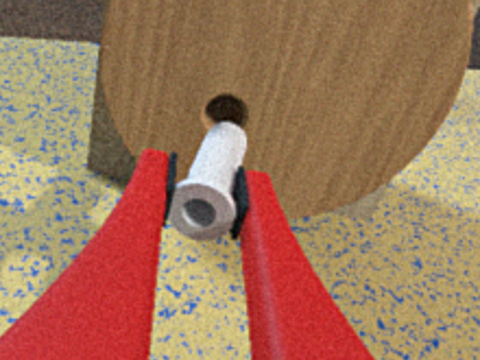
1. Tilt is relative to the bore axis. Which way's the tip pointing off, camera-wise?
Away from the camera.

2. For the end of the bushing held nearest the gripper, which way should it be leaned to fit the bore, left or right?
right
